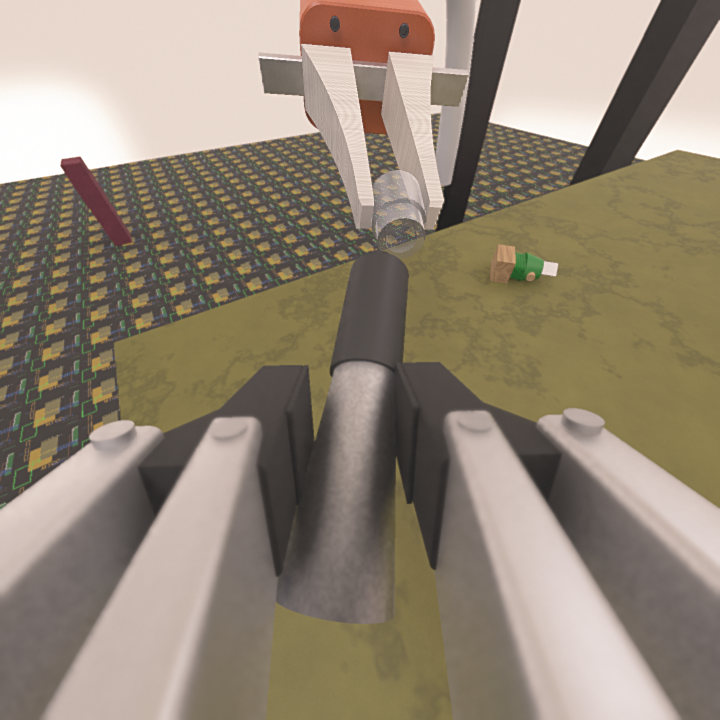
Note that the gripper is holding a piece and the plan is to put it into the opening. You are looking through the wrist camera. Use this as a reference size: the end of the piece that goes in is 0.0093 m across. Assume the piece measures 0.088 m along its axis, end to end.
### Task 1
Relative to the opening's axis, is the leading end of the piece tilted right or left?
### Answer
Right

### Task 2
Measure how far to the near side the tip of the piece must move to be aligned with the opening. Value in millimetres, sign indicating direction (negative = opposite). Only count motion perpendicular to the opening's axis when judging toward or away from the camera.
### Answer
0

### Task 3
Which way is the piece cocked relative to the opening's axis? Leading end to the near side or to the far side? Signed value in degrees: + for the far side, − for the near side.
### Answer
+3
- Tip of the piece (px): [381, 261]
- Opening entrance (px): [401, 240]
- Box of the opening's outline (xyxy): [385, 226, 416, 252]
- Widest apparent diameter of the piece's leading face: 25 px
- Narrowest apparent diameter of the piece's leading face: 20 px
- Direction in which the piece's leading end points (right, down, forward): [0.13, -0.86, 0.49]
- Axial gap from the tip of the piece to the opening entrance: 8 mm
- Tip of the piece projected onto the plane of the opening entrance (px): [379, 244]
